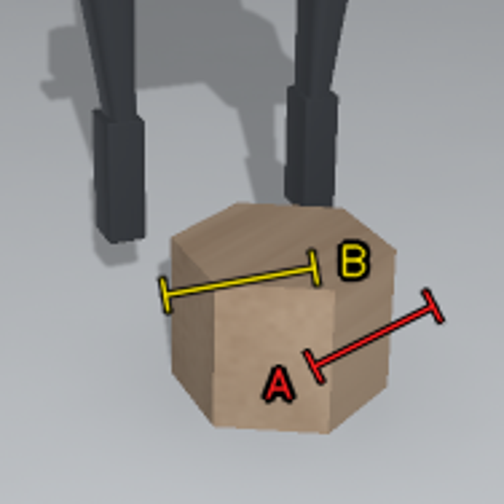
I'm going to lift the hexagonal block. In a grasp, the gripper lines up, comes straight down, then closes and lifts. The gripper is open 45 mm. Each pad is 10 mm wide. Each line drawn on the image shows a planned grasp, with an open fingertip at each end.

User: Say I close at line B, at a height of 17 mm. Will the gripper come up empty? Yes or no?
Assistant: Yes
